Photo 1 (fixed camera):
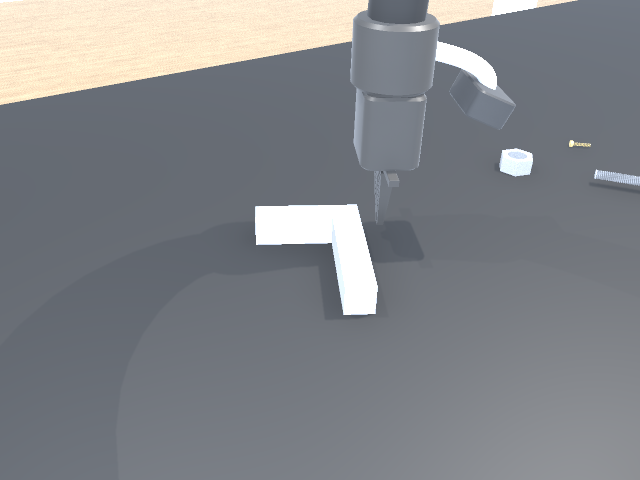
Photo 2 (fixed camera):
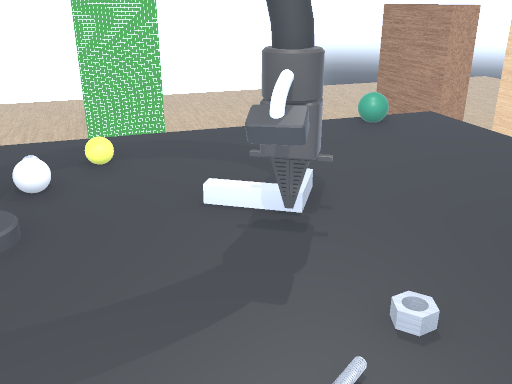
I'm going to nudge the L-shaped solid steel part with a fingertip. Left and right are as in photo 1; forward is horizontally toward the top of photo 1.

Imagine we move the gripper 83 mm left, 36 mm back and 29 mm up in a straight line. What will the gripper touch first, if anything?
The L-shaped solid steel part
